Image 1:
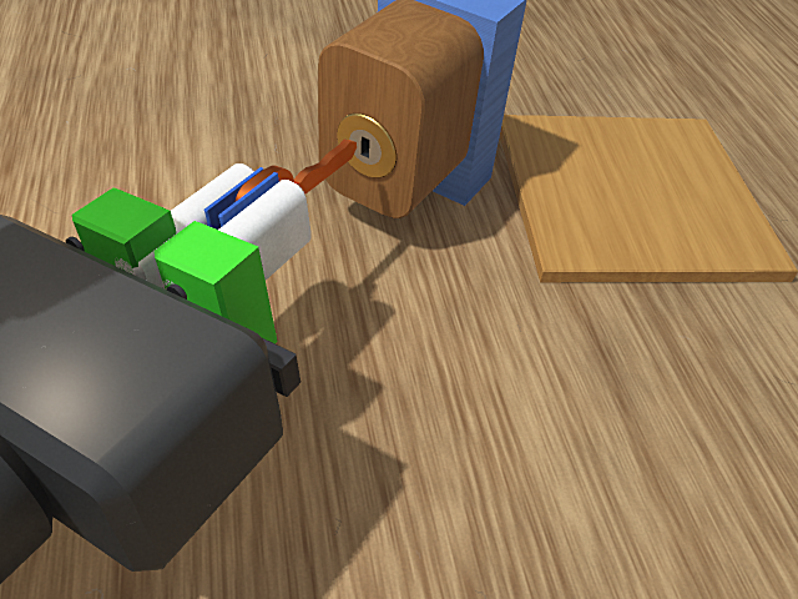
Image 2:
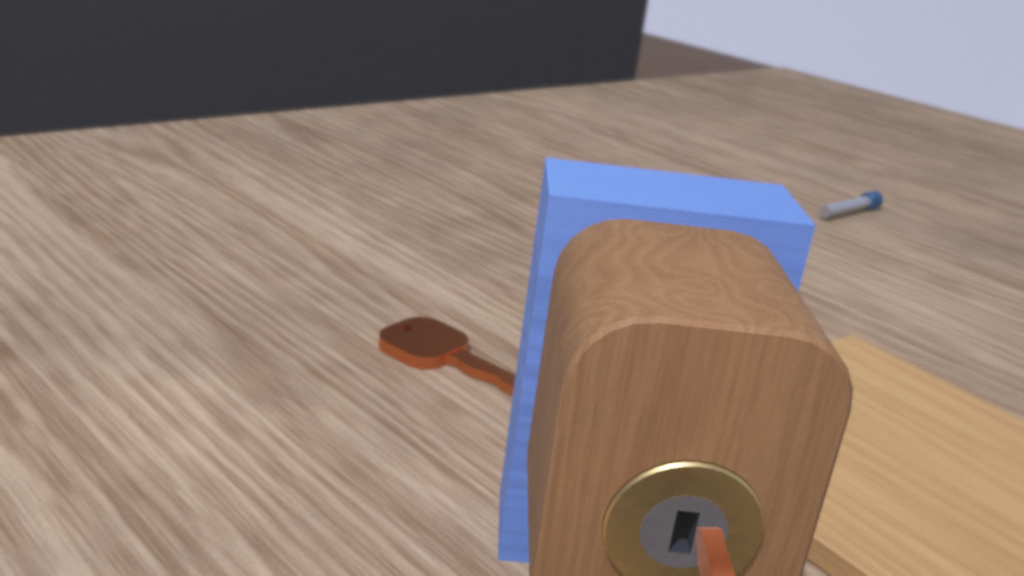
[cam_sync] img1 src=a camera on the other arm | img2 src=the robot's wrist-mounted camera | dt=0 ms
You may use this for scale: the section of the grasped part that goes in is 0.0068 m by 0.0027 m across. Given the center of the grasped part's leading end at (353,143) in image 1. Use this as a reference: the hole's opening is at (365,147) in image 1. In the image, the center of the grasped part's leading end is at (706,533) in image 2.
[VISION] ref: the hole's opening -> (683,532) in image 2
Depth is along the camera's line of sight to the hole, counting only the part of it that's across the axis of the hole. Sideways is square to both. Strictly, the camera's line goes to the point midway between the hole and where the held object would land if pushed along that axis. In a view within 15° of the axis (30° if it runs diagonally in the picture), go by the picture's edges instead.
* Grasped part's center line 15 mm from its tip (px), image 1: (325,165)
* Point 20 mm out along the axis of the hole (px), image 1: (329,177)
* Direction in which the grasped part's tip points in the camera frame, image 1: [0.54, -0.56, 0.63]
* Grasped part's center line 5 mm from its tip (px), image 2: (713,556)
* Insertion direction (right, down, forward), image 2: [0.00, -0.40, 0.92]
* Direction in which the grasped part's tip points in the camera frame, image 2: [0.01, -0.37, 0.93]
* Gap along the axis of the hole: 8.1 mm
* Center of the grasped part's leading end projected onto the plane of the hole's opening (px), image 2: (696,497)
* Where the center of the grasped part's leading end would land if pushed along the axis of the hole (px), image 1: (367,132)

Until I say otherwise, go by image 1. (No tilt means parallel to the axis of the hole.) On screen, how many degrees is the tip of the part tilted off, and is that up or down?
2°, down

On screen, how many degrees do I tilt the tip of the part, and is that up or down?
2°, up

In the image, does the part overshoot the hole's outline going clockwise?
No.

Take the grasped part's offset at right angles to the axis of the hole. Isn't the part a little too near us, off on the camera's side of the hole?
Yes

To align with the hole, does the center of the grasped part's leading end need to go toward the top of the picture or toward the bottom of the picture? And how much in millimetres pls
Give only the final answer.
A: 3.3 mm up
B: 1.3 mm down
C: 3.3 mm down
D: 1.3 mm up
C

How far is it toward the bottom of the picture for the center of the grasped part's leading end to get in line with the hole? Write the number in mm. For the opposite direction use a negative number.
3.3

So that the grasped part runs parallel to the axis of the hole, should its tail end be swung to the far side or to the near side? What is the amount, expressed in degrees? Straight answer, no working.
1° to the far side
